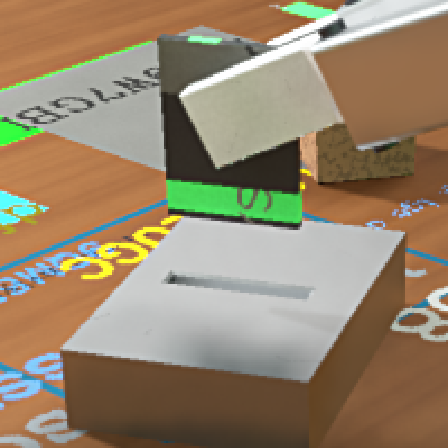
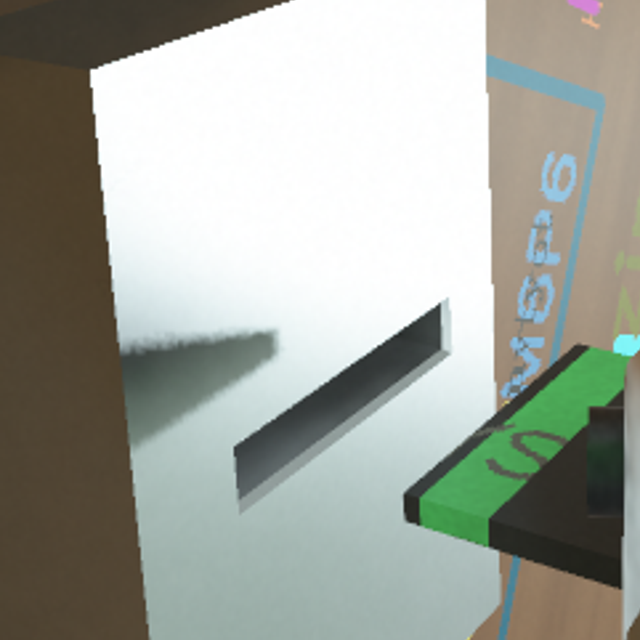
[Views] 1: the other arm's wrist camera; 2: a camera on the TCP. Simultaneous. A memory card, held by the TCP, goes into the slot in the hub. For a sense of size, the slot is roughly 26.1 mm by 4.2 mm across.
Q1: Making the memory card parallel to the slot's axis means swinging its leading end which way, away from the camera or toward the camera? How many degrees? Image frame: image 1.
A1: 0 deg

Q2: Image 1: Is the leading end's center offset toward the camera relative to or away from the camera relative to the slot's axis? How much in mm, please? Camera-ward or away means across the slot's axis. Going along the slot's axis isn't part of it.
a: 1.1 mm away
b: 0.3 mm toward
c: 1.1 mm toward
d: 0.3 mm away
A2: c

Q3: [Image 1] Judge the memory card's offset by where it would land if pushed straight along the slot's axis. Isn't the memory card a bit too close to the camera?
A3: Yes
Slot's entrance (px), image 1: (238, 285)
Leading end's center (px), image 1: (235, 220)
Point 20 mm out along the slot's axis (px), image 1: (233, 179)
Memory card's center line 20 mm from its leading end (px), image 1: (230, 111)
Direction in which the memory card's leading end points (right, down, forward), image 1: [-0.02, 0.86, 0.51]
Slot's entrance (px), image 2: (354, 395)
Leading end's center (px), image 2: (496, 423)
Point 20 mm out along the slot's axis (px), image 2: (586, 459)
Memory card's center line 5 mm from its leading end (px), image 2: (557, 440)
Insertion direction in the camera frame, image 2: [-0.87, -0.13, 0.47]
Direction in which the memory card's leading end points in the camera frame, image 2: [-0.88, -0.12, 0.47]
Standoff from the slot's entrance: 12.8 mm
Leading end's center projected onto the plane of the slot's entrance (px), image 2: (351, 384)
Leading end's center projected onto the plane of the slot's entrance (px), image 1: (238, 287)

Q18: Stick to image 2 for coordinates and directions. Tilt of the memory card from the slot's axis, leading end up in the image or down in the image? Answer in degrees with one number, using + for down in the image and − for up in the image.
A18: 0
